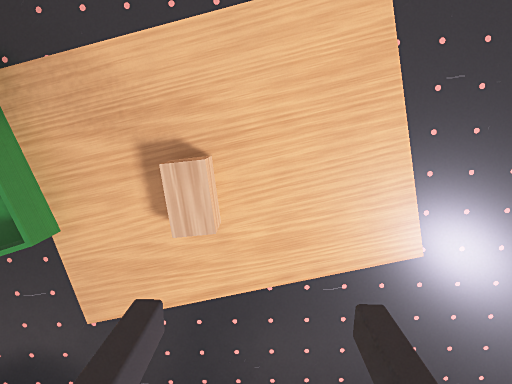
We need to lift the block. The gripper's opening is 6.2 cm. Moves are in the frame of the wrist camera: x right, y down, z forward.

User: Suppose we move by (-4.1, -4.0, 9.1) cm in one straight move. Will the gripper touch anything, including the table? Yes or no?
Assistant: No

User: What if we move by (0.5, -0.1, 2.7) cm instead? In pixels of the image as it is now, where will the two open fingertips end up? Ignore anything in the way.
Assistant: (197, 286) and (345, 289)

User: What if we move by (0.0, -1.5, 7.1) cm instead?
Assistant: (203, 236) and (311, 238)

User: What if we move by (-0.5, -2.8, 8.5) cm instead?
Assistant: (200, 212) and (299, 214)

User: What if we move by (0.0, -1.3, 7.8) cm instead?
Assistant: (205, 239) and (309, 241)
